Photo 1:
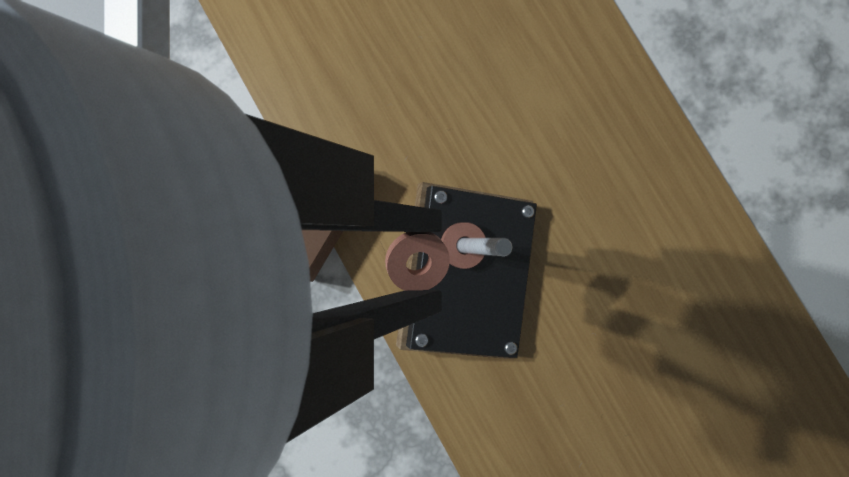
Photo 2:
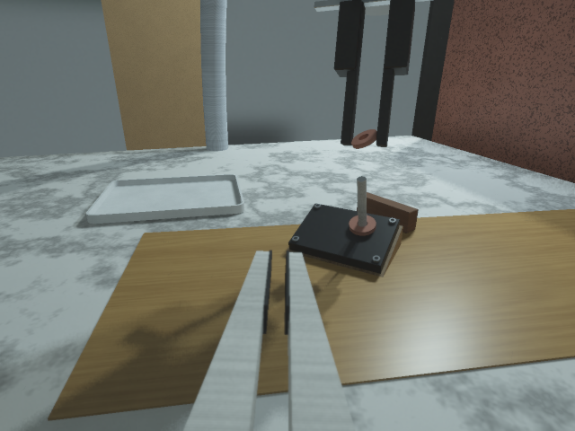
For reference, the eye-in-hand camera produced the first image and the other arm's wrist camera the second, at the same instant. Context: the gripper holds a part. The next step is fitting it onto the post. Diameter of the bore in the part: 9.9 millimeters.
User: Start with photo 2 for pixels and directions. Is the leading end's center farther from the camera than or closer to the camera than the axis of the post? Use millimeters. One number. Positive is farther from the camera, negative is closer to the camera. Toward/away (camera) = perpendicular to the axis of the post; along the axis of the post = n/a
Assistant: 43
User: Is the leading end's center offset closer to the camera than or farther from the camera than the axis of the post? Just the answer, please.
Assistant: Farther
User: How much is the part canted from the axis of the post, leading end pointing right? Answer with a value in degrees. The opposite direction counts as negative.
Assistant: 21.5
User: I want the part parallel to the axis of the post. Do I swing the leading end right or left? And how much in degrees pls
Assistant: Left, 21.5 deg
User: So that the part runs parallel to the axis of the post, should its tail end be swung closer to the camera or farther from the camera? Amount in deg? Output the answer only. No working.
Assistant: Closer, 4.0 deg
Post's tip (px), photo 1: (504, 247)
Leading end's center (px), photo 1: (416, 258)
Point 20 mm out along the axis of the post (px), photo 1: (525, 248)
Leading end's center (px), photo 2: (365, 141)
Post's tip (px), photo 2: (361, 178)
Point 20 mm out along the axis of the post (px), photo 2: (361, 157)
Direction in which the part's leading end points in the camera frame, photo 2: [0.48, 0.75, 0.45]
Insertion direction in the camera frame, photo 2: [0.15, 0.77, 0.63]
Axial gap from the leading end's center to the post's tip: 12 mm
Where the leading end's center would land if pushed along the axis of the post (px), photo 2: (365, 152)
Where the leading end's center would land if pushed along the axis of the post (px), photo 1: (409, 257)
